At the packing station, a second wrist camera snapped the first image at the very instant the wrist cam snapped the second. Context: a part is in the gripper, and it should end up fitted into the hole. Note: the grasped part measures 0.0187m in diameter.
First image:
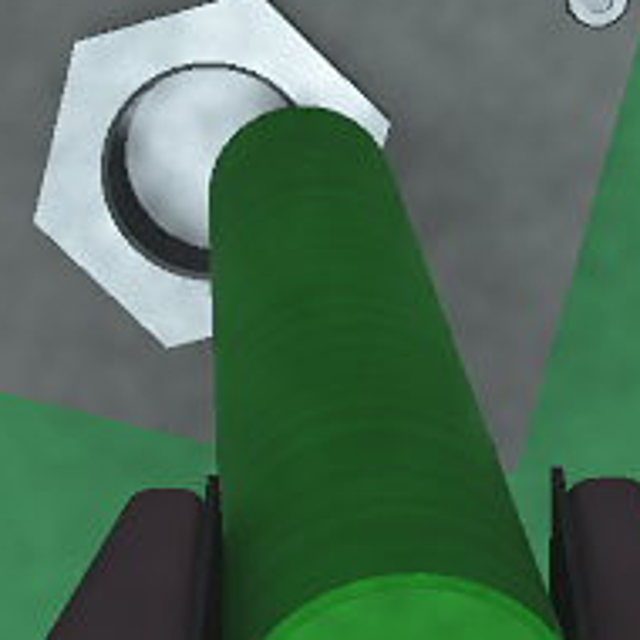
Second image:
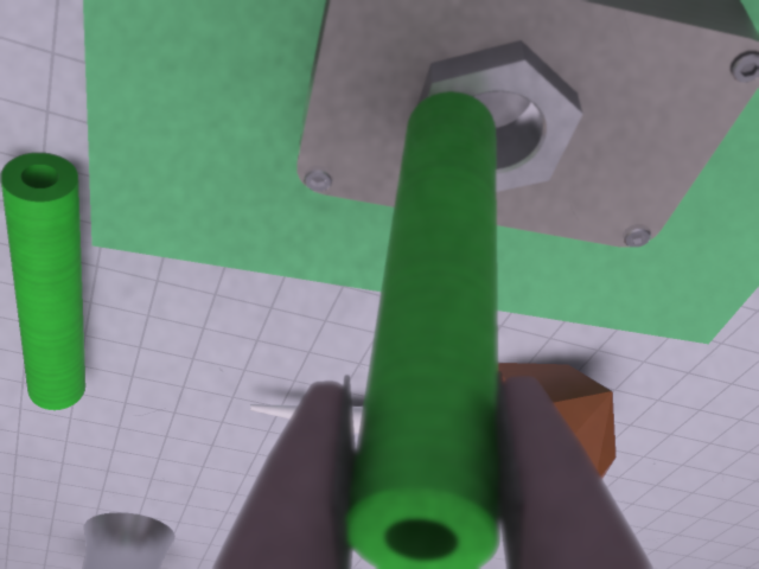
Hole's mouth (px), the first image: (210, 172)
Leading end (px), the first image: (301, 196)
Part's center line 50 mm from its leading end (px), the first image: (338, 384)
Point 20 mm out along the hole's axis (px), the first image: (192, 199)
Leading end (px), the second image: (450, 132)
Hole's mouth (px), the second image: (493, 134)
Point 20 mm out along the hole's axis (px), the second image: (502, 198)
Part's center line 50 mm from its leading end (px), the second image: (439, 283)
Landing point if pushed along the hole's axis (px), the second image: (450, 126)
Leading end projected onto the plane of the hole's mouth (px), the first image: (302, 193)
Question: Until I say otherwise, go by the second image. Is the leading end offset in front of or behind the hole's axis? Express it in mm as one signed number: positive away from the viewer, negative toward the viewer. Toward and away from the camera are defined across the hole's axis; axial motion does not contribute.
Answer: -3.4
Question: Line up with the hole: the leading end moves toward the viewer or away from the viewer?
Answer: Away
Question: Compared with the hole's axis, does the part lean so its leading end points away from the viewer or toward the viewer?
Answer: Away
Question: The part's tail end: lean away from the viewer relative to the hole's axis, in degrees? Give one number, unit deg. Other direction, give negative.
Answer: -9
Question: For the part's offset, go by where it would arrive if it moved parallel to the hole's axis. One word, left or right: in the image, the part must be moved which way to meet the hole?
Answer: right
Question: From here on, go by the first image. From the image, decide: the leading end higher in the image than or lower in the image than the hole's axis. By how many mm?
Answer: Lower, 2.1 mm
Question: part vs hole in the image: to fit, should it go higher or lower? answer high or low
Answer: high
